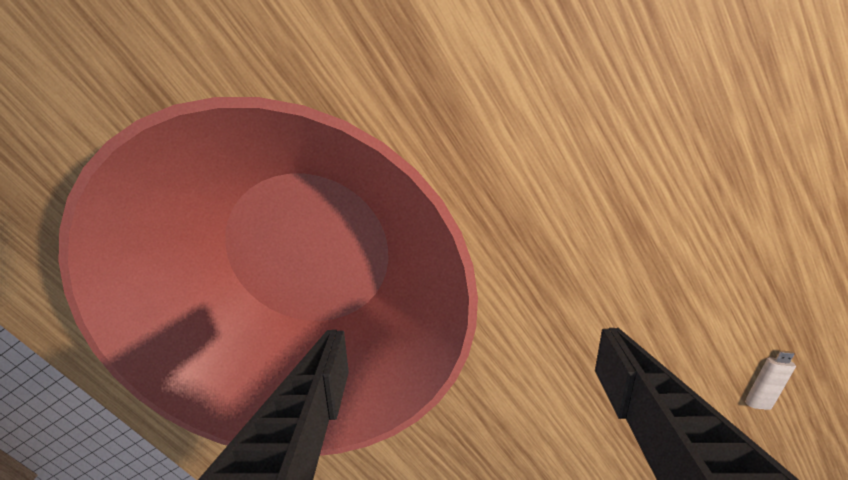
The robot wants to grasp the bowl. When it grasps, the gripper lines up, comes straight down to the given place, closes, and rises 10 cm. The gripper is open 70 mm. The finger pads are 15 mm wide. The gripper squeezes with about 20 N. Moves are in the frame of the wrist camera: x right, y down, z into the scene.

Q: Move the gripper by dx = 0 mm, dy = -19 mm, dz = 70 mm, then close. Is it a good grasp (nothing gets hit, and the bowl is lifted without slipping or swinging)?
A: No

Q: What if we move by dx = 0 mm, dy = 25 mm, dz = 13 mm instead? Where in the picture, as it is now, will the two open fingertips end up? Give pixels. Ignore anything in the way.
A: (354, 421) and (580, 421)

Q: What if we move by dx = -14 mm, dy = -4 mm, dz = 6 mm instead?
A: (303, 331) and (542, 329)
